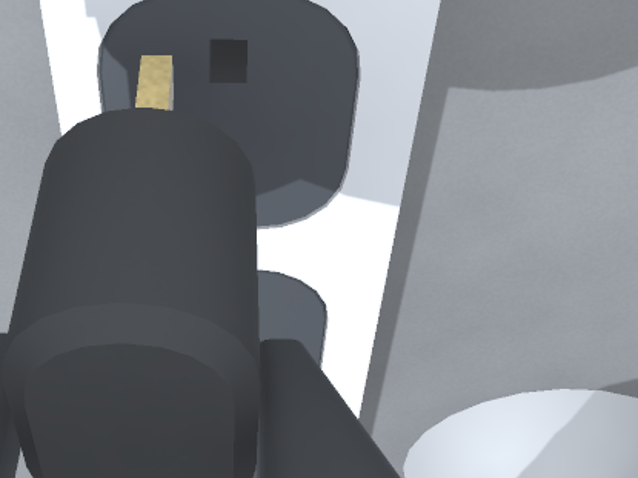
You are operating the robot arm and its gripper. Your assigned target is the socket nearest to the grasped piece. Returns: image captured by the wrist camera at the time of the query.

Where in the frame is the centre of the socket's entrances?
[228, 123]

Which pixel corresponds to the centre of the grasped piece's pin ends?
[161, 135]

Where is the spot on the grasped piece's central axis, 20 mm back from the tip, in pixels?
[152, 238]

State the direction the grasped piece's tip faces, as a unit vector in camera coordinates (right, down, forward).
[0.00, -0.69, 0.72]

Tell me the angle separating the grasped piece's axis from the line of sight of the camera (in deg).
41

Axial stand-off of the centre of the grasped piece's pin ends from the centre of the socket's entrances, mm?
2 mm

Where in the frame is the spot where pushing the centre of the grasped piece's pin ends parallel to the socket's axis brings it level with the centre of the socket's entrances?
[162, 125]

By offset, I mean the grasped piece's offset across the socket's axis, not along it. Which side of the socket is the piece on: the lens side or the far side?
the far side

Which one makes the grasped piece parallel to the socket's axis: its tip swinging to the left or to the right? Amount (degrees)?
1 degree right

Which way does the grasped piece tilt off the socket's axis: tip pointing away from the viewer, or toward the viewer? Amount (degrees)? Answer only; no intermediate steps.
1 degree away
